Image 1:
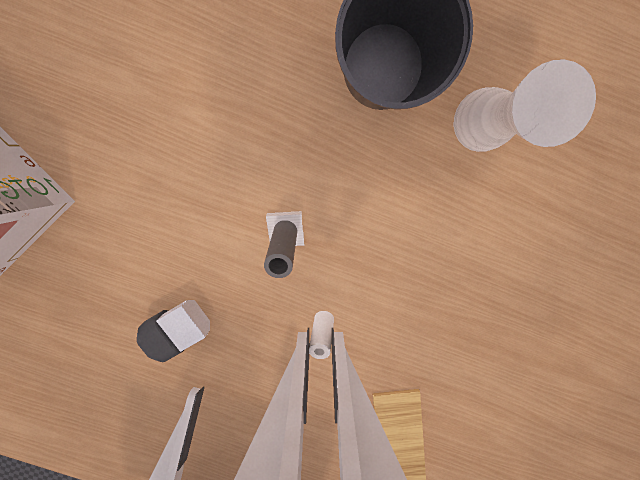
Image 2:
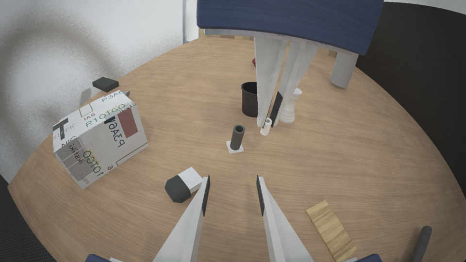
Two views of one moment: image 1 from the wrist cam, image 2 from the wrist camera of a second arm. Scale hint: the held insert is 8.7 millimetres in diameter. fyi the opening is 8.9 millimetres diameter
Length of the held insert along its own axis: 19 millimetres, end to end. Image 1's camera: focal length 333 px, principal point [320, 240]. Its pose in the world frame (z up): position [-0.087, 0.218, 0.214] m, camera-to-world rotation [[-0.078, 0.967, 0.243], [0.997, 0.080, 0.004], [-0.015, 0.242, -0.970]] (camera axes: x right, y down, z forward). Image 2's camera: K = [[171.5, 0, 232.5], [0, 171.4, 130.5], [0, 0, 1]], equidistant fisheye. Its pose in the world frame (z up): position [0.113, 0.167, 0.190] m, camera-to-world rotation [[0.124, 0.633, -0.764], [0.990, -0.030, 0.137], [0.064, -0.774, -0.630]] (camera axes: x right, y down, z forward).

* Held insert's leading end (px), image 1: [324, 318]
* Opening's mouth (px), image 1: [278, 266]
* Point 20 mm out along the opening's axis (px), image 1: [272, 292]
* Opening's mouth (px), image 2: [239, 129]
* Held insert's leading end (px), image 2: [264, 132]
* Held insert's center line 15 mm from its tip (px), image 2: [266, 123]
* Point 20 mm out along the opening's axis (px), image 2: [242, 117]
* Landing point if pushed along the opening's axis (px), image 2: [260, 140]
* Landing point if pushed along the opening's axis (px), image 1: [324, 297]

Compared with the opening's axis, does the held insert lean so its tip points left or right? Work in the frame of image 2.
Right

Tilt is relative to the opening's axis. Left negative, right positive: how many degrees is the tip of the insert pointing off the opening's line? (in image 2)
4.9°

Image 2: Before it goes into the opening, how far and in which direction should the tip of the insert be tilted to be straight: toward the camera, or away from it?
5.1° toward the camera

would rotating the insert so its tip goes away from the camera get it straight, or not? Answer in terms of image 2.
no

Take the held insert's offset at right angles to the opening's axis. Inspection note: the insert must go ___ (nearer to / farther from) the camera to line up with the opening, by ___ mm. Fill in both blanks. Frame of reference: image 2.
Farther from, 5.2 mm

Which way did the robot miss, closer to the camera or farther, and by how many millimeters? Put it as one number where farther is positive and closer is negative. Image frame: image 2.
-5.2 mm

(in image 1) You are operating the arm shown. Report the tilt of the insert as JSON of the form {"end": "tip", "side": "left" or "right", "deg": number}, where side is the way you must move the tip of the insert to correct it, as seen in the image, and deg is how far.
{"end": "tip", "side": "left", "deg": 6.5}

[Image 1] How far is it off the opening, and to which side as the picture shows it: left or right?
22.7 mm to the right

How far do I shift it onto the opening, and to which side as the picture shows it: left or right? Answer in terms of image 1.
22.7 mm to the left
